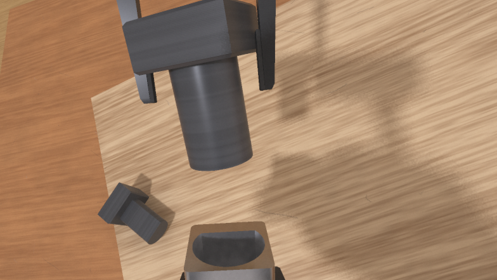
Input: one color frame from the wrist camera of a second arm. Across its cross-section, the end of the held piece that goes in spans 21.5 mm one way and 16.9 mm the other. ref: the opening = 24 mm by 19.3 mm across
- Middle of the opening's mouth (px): (228, 243)
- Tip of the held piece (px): (221, 159)
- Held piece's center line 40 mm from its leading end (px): (197, 34)
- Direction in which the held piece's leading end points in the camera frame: [0.19, 0.94, 0.29]
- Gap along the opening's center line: 26 mm
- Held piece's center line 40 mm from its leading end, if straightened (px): (211, 31)
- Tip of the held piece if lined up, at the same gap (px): (222, 170)
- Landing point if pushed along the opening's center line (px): (226, 227)
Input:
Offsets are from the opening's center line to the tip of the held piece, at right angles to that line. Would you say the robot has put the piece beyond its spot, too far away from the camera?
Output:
Yes
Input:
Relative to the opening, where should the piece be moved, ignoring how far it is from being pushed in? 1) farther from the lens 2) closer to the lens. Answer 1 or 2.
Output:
2
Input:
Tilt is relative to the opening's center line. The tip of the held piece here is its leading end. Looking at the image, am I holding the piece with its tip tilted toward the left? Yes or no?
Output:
No
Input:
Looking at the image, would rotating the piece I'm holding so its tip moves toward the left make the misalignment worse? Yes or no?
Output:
No
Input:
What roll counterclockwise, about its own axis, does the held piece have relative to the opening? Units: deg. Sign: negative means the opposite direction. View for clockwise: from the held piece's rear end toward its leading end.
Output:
-21
